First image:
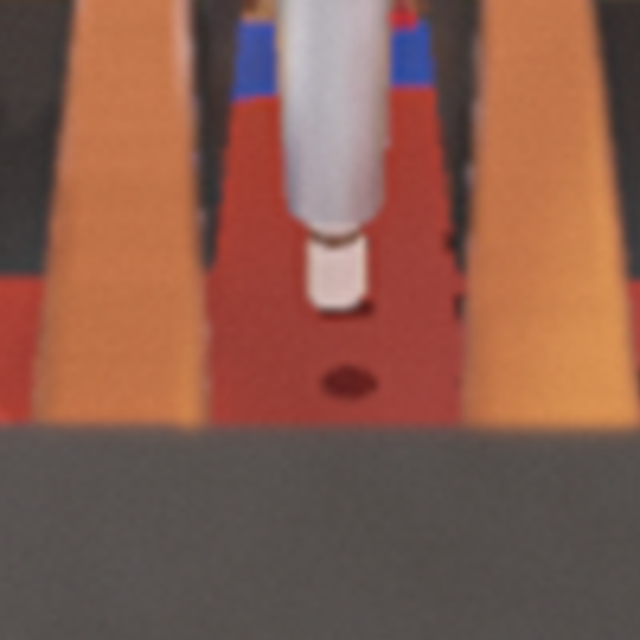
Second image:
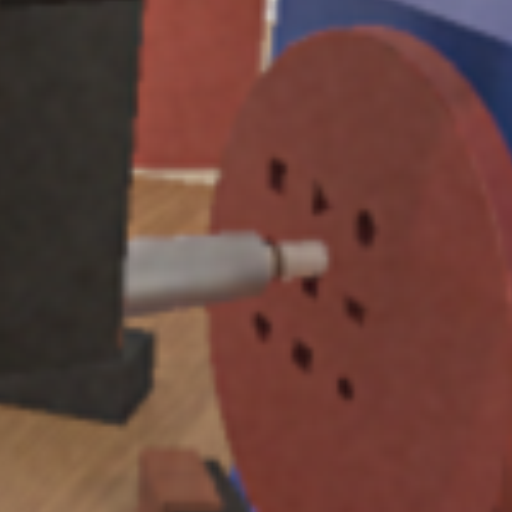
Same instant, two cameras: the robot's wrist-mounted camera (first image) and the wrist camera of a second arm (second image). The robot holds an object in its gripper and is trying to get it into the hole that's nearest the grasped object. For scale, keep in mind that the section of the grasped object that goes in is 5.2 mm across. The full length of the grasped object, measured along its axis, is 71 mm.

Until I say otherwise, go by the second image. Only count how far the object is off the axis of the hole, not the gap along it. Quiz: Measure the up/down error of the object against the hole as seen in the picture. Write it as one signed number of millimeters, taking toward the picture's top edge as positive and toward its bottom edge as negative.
-3.4 mm

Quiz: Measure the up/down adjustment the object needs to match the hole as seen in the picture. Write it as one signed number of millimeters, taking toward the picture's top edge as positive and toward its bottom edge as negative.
+3.4 mm

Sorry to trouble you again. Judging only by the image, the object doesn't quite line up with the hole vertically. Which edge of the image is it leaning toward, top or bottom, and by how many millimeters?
Bottom, 3.4 mm
